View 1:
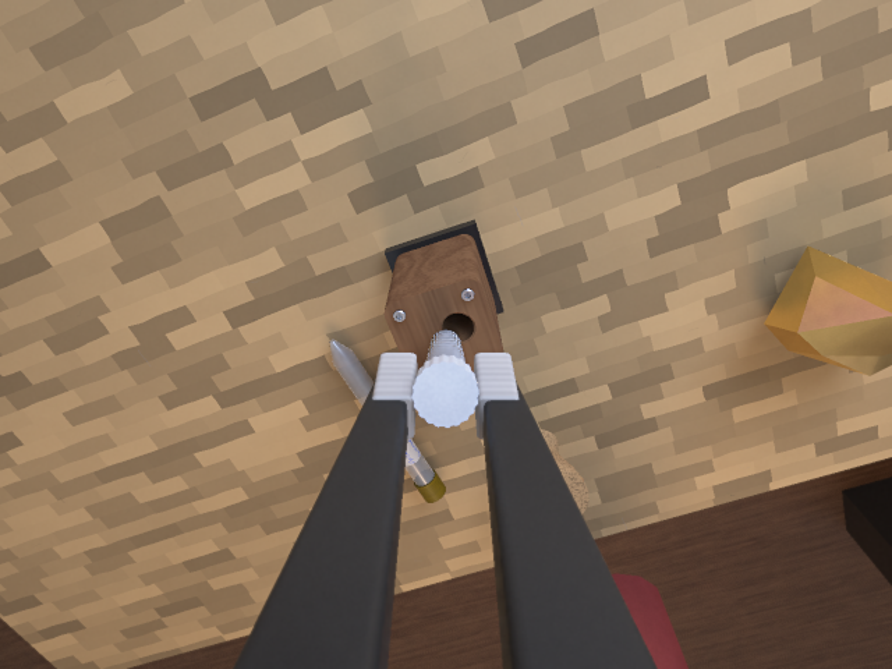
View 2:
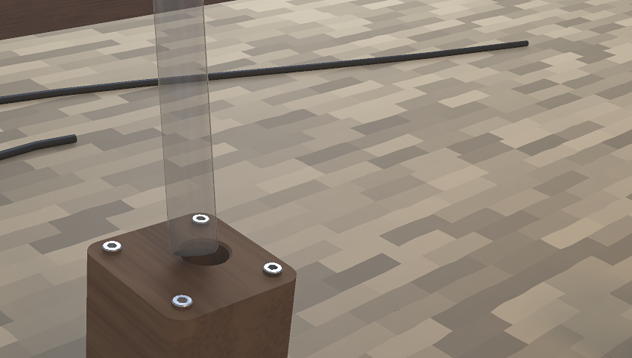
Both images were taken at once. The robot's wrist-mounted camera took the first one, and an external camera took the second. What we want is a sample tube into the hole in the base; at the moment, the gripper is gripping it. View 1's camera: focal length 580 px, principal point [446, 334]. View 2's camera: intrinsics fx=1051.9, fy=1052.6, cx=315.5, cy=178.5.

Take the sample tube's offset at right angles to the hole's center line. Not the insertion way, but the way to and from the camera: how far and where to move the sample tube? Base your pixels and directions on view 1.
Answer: 4.9 mm closer to the camera
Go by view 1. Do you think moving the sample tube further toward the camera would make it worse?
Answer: No
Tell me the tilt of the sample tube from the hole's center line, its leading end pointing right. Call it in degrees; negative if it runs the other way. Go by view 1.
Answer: 0
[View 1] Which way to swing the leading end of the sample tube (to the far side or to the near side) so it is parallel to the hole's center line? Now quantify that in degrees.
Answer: Near side, 21°
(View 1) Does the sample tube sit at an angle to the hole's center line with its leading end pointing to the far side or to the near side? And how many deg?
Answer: Far side, 21°
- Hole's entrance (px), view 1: [457, 328]
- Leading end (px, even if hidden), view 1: [445, 345]
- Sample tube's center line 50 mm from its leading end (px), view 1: [445, 365]
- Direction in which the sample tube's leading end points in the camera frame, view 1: [0.00, -0.10, 1.00]
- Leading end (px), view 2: [194, 252]
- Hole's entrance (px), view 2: [204, 251]
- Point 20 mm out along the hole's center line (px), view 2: [209, 176]
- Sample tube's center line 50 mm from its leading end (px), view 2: [180, 36]
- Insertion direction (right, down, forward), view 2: [-0.10, 0.90, 0.43]
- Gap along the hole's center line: 3.3 mm
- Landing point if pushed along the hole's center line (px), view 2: [193, 264]
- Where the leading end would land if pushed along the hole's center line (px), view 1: [445, 340]
